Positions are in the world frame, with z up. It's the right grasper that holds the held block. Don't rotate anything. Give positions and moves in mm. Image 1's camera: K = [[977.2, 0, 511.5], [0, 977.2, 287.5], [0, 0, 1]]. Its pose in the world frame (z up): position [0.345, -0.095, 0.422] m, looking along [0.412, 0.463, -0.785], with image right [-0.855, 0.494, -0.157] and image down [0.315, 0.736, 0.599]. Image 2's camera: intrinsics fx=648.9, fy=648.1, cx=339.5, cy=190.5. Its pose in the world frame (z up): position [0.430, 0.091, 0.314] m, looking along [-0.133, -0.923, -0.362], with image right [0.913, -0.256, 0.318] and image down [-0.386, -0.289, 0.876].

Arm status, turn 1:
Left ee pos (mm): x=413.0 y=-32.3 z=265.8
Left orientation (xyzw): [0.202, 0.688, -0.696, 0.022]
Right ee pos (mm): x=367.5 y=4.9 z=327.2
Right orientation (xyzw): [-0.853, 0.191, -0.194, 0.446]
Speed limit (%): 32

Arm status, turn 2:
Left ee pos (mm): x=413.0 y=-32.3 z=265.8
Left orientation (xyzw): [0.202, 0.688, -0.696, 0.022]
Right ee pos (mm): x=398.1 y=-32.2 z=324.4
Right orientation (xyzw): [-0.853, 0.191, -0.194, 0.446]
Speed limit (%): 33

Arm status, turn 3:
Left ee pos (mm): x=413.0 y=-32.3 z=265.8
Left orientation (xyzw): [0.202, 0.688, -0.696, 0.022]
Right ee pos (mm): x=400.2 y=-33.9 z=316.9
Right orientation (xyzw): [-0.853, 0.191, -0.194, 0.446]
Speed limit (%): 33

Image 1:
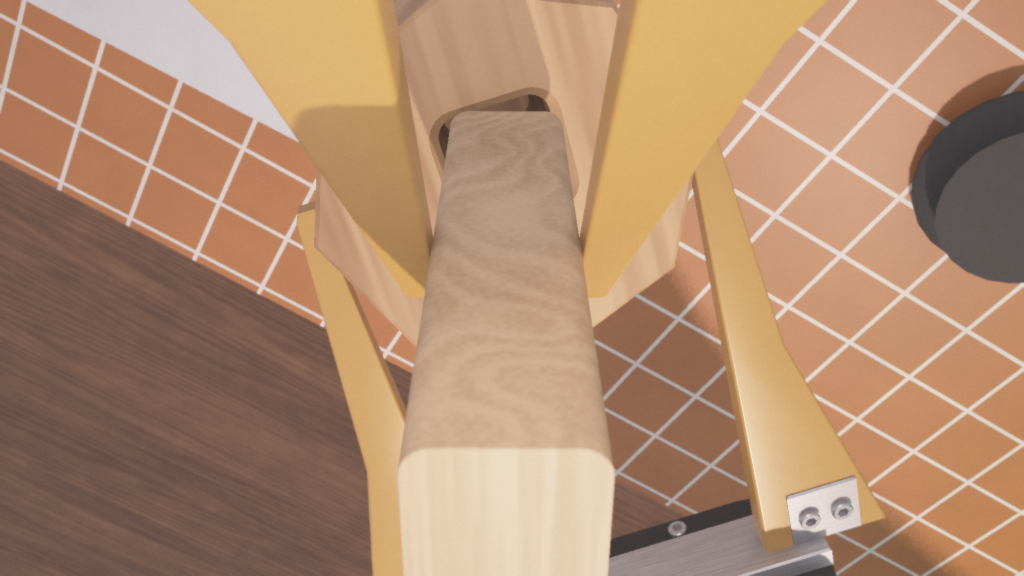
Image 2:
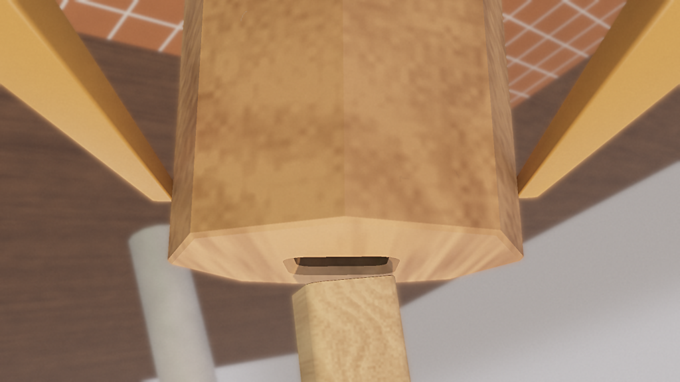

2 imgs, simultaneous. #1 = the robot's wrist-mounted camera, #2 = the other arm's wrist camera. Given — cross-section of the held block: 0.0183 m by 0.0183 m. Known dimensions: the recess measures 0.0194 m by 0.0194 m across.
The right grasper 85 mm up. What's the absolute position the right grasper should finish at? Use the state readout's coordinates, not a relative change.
x=400.2 y=-33.9 z=401.9
